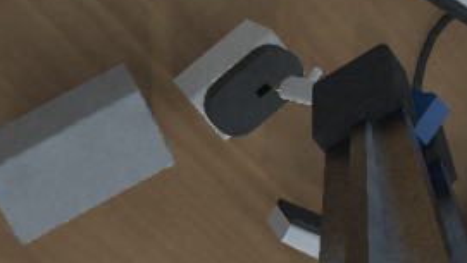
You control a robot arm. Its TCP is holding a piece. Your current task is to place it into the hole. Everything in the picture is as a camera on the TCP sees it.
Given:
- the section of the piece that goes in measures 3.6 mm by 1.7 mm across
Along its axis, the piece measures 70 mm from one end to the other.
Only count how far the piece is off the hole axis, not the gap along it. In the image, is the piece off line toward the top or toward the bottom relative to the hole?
Toward the top

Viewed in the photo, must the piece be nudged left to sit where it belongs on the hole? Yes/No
Yes

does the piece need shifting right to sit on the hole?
no

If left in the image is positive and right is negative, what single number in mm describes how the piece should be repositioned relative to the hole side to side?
+2.9 mm

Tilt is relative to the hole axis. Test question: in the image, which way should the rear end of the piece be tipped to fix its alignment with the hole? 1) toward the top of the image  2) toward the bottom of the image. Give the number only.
2

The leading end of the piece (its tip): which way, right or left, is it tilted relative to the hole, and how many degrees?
Left, 5°

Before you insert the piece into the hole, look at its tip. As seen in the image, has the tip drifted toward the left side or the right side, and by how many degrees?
The left side, 5 degrees

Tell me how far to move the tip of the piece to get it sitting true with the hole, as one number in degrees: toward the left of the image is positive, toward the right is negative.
-5°
